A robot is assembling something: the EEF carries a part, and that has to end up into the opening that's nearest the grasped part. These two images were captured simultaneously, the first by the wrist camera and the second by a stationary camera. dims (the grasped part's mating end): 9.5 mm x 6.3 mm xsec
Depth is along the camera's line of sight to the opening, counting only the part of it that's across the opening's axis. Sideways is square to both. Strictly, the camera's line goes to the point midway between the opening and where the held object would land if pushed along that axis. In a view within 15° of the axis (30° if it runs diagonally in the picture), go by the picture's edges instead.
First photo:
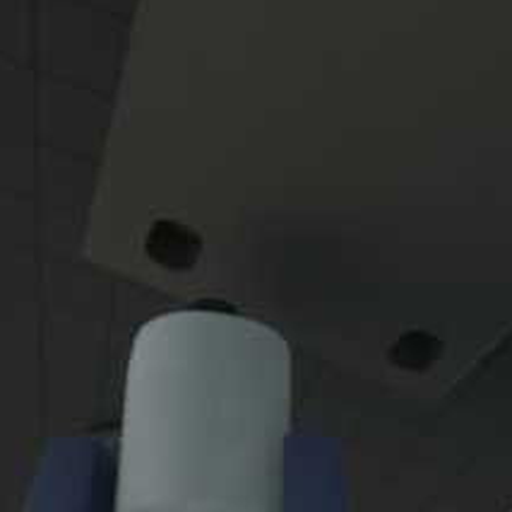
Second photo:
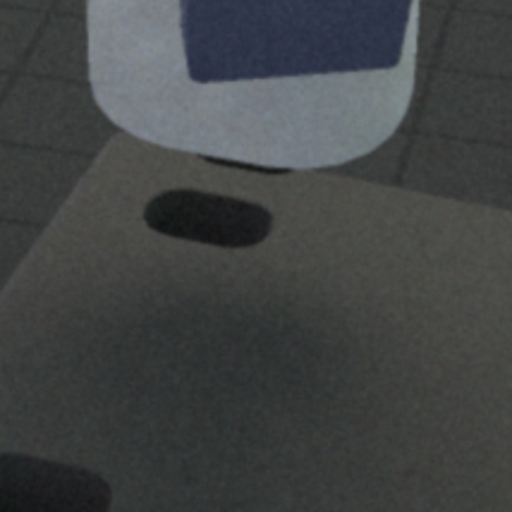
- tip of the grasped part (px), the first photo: x=210, y=318
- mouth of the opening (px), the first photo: x=173, y=247
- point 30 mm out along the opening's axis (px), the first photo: x=107, y=423
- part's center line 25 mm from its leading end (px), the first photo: x=201, y=489
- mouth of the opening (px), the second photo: x=208, y=217
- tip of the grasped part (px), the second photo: x=251, y=144
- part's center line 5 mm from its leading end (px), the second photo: x=252, y=96
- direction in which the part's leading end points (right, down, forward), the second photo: [0.01, 0.72, 0.69]
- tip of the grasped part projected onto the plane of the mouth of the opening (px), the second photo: x=242, y=278
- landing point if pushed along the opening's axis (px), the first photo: x=234, y=247

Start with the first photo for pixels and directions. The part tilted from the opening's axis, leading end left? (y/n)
yes

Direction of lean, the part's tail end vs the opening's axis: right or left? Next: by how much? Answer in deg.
right, 12.4°

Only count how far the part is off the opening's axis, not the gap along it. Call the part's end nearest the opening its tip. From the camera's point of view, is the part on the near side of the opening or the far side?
The near side.

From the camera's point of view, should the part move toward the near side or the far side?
Toward the far side.

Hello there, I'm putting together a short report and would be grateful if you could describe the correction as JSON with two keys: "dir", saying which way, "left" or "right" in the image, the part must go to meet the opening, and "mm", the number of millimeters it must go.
{"dir": "left", "mm": 7.8}

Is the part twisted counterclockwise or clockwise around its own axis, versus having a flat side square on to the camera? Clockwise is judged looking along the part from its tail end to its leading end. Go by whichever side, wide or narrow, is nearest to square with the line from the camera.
clockwise

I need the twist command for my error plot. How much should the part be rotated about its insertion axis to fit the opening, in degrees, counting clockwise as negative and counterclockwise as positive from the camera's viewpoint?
-3.1°
